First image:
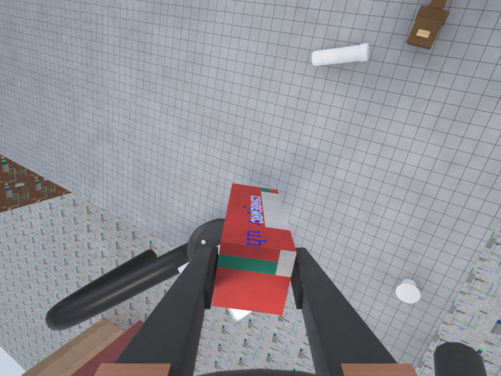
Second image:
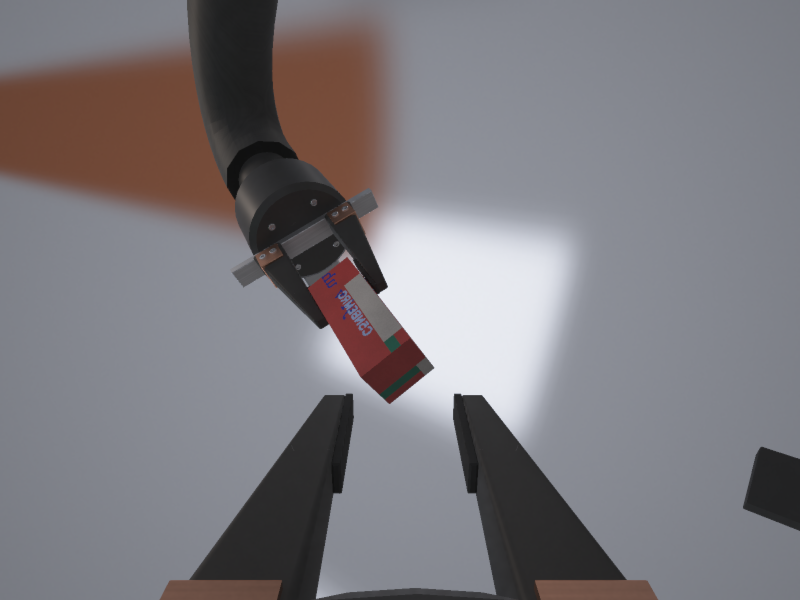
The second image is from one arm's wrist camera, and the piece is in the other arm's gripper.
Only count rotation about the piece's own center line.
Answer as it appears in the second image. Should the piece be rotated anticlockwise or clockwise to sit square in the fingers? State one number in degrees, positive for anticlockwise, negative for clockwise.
-9
